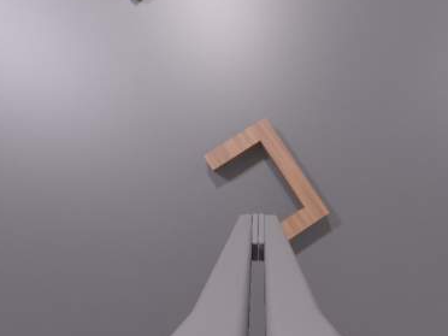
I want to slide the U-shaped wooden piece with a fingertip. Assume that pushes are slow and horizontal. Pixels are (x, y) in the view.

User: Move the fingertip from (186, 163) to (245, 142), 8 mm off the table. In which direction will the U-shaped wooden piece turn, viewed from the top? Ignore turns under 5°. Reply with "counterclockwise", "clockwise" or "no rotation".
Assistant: clockwise
